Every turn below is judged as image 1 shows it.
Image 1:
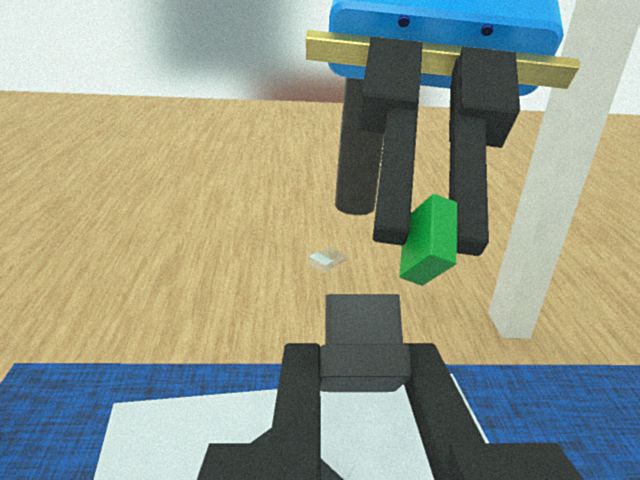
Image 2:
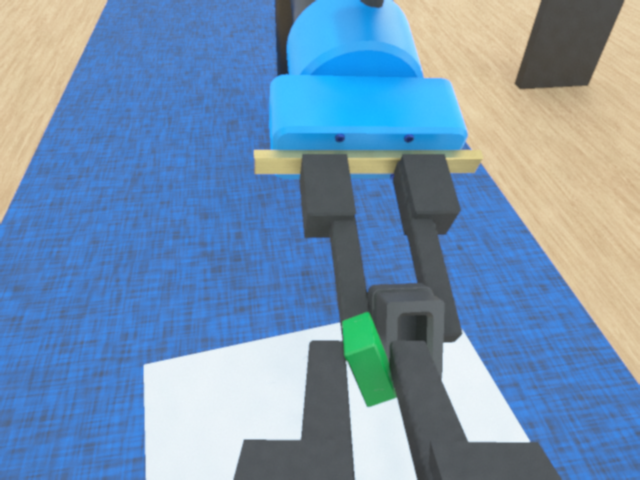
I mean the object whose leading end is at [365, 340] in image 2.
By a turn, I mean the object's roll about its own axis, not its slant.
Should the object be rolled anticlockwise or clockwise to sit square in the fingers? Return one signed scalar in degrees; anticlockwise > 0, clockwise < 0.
22.0
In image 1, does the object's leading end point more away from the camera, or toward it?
toward
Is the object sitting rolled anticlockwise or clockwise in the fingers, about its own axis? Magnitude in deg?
clockwise, 22.0 degrees
